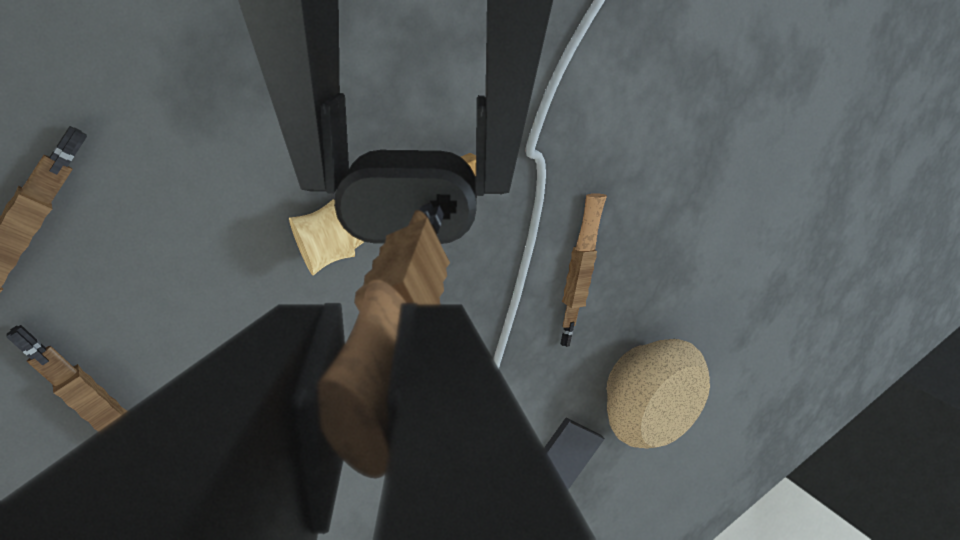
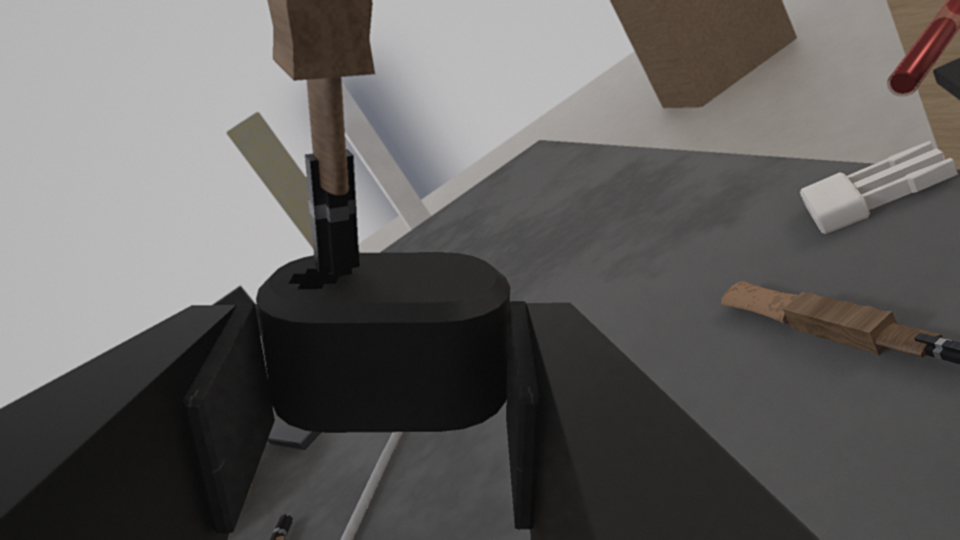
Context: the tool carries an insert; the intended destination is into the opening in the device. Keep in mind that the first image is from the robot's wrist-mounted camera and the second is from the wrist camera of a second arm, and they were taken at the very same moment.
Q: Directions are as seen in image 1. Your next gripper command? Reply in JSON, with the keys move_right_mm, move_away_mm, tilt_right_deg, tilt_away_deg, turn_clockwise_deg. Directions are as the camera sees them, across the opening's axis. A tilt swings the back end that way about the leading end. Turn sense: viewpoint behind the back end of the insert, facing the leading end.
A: {"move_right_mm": 2.2, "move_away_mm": -1.7, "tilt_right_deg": 3, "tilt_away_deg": 4, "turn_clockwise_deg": 26}
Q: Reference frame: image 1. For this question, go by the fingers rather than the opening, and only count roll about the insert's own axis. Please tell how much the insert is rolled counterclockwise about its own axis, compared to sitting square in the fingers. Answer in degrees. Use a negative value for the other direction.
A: 25
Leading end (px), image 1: (431, 214)
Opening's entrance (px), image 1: (443, 206)
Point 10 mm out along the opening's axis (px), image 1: (441, 224)
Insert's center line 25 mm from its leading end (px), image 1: (416, 253)
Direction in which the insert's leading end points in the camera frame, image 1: [0.03, -0.34, 0.94]
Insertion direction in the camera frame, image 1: [0.00, -0.41, 0.91]
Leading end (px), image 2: (337, 266)
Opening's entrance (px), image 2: (314, 278)
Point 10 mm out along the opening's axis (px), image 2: (305, 195)
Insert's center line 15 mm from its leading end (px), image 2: (328, 142)
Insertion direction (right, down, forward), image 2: [0.00, 0.90, 0.43]
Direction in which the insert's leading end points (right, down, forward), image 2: [-0.04, 0.87, 0.49]
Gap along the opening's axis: 0.8 mm
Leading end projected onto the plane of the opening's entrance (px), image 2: (338, 273)
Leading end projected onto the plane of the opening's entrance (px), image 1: (431, 212)
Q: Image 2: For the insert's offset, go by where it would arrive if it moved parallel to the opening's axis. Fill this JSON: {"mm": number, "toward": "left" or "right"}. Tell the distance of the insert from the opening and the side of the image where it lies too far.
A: {"mm": 2.7, "toward": "right"}
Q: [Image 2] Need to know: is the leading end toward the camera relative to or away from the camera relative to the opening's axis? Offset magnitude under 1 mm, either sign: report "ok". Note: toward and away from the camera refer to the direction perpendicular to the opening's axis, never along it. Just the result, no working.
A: ok
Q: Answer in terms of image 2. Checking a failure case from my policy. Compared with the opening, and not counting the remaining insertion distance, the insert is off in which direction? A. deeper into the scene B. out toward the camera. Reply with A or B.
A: A
